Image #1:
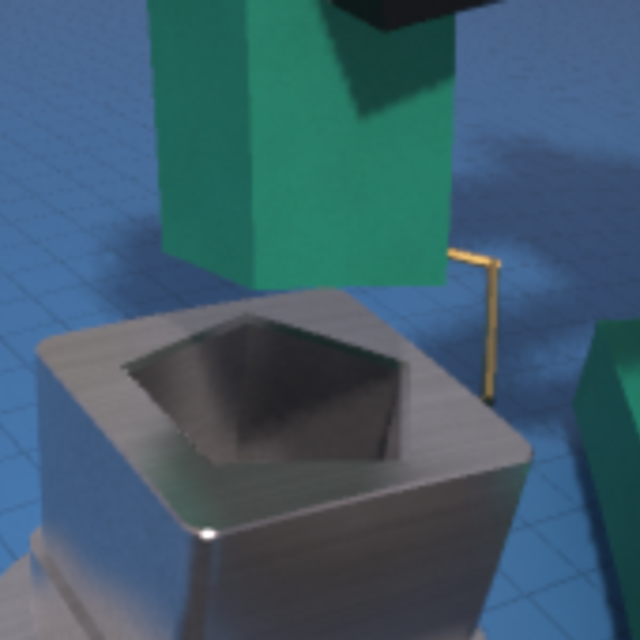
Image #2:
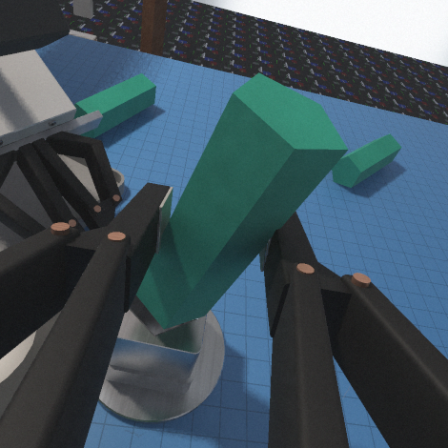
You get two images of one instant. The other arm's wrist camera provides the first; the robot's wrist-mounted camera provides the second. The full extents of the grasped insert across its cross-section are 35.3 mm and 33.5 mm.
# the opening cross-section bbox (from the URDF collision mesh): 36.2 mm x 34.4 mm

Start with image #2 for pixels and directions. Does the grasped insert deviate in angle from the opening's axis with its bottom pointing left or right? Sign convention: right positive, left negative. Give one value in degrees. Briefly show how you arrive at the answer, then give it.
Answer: Bottom at (172, 293)
50 mm back along its center line: (214, 230)
If it were straight, that would be at (188, 221)
The difference has a component of 27.0 px right
At about 2.65 px/mm, that's 27.0 / 2.65 = 10.2 mm
Its back end leans asin(10.2 / 50) = 12° that way, so its bottom points left
=> -12

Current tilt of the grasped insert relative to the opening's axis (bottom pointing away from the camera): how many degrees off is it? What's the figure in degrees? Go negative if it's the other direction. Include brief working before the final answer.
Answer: Bottom at (172, 293)
50 mm back along its center line: (214, 230)
If it were straight, that would be at (188, 221)
The difference has a component of 1.1 px closer to the camera
At about 1.9 px/mm, that's 1.1 / 1.9 = 0.6 mm
Its back end leans asin(0.6 / 50) = 1° that way, so its bottom points farther from the camera
=> +1

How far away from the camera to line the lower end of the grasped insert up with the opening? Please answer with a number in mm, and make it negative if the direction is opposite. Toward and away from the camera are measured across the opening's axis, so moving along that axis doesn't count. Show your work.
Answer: Image #2: bottom at (172, 293), opening at (163, 300)
Image #1: bottom at (315, 254), opening at (280, 387)
Let g be the gap along the axis, d the offset away from image #2's camera, and s the offset to the right in image #2
s ≈ 3.6 mm
In image #2 it looks 3.7 mm out along the axis: 0.52 g + 0.85 d - 0.02 s = 3.7
In image #1 it looks 17.1 mm out along the axis: 0.86 g - 0.31 d + 0.41 s = 17.1
Solving: g = 16.2 mm, d = -5.5 mm
=> +5.5
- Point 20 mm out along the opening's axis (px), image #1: (298, 244)
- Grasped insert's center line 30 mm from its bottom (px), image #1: (313, 14)
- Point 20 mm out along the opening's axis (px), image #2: (168, 278)
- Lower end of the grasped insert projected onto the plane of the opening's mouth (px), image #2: (168, 311)
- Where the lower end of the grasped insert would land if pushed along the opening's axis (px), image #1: (300, 365)
